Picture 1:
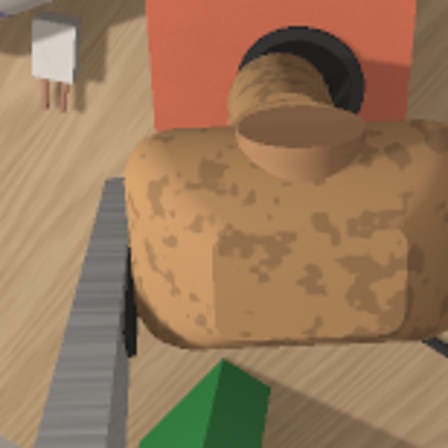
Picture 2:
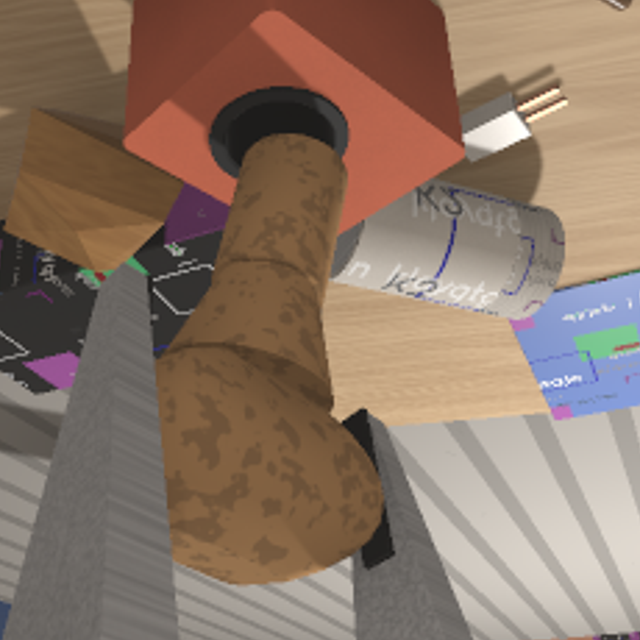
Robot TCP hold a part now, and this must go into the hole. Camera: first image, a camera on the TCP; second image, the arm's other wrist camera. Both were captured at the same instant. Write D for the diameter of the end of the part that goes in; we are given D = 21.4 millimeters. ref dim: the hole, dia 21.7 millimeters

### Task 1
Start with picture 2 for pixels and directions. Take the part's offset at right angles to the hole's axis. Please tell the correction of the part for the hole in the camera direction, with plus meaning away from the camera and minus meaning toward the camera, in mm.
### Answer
-2.5 mm

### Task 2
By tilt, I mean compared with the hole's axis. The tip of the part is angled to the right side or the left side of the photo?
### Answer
It is angled to the right side.
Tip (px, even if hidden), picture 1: (278, 101)
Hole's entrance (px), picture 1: (299, 89)
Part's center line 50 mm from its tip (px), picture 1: (294, 193)
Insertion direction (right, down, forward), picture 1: [0.12, -0.55, 0.83]
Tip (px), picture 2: (296, 169)
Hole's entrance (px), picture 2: (278, 142)
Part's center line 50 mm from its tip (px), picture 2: (244, 389)
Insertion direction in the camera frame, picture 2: [0.00, -0.90, 0.45]
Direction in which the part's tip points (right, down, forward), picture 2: [0.22, -0.88, 0.42]
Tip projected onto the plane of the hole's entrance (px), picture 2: (295, 150)
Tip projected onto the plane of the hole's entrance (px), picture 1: (280, 90)

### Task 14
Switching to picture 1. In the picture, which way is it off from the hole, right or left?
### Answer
left

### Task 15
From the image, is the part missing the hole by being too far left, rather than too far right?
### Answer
Yes
